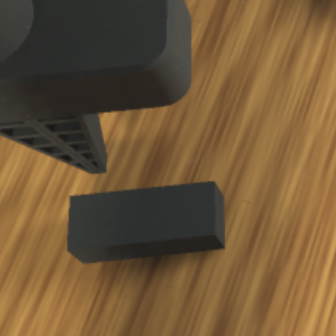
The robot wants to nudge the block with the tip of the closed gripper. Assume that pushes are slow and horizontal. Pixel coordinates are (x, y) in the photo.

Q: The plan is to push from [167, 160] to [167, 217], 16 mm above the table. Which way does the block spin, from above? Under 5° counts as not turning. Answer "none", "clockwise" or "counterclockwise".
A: clockwise
